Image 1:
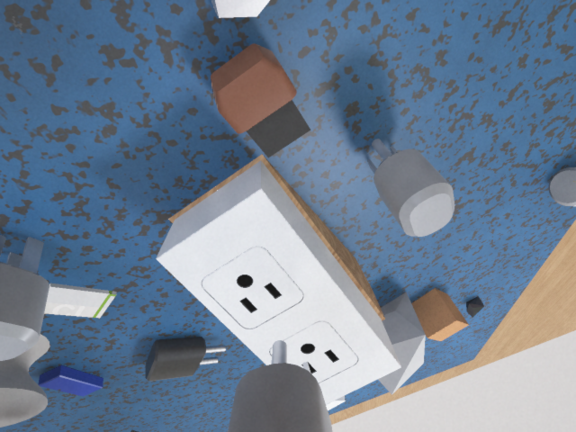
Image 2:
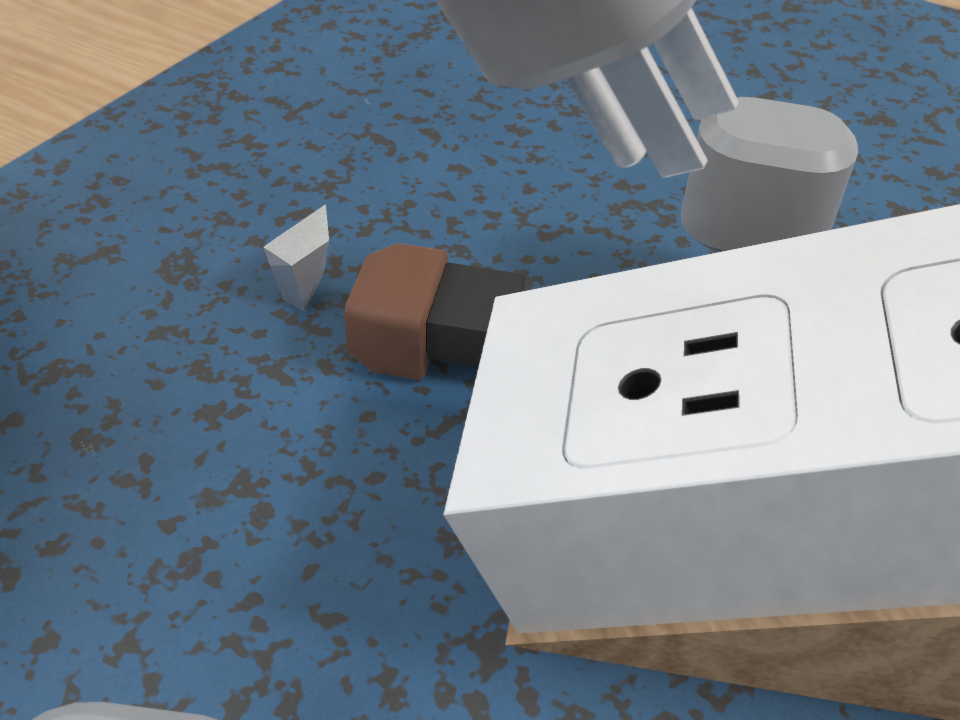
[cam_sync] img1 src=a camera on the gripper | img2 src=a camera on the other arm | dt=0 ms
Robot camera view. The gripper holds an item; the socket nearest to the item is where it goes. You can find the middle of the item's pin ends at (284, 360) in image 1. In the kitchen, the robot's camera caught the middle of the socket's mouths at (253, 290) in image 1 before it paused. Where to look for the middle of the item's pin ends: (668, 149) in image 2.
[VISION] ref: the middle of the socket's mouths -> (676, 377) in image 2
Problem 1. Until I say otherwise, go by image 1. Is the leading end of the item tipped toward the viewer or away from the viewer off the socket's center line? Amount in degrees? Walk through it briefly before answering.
If it were straight, the item would be seen about 49° from end-on
It's seen about 38° from end-on
Its rear end leans 49 - 38 = 11° toward the viewer, so its leading end points away from the viewer
=> 11° away

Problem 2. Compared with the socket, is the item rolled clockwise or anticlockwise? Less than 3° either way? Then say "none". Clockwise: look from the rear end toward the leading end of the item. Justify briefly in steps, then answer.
Across its leading end, its midline runs from (264, 365) to (305, 355)
Matched to the socket, that would run from (267, 370) to (302, 350)
So it's rolled about 19° clockwise
=> clockwise

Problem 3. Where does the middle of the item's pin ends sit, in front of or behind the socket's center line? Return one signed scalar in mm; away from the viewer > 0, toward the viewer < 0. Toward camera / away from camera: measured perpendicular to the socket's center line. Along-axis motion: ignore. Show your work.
Image 1: leading end at (284, 360), socket at (253, 290)
Image 2: leading end at (668, 149), socket at (676, 377)
Let g be the gap along the axis, d the offset away from image 1's camera, and s the offset to the right in image 1
s ≈ 11.0 mm
In image 1 it looks 22.3 mm out along the axis: 0.63 g + 0.78 d - 0.05 s = 22.3
In image 2 it looks 29.4 mm out along the axis: 0.74 g - 0.51 d + 0.44 s = 29.4
Solving: g = 34.3 mm, d = 1.6 mm
=> 1.6

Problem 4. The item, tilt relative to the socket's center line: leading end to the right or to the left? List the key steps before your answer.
Leading end at (284, 360)
20 mm back along its center line: (284, 410)
If it were straight, that would be at (289, 420)
The difference has a component of 5.3 px to the left
At about 3.63 px/mm, that's 5.3 / 3.63 = 1.5 mm
Its rear end leans asin(1.5 / 20) = 4° that way, so its leading end points to the right
=> right

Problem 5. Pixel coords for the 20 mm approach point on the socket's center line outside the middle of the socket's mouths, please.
(252, 326)

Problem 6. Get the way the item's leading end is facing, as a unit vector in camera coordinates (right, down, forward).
[0.02, -0.24, 0.97]

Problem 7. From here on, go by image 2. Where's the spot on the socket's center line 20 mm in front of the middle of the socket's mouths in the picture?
(641, 278)

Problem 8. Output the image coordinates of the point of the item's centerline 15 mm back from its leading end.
(617, 56)

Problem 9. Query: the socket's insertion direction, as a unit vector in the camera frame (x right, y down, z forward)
[0.37, 0.71, 0.60]

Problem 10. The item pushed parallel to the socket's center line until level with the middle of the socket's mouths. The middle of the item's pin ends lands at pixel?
(725, 333)

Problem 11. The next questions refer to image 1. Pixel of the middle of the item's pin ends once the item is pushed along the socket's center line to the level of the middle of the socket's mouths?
(279, 292)
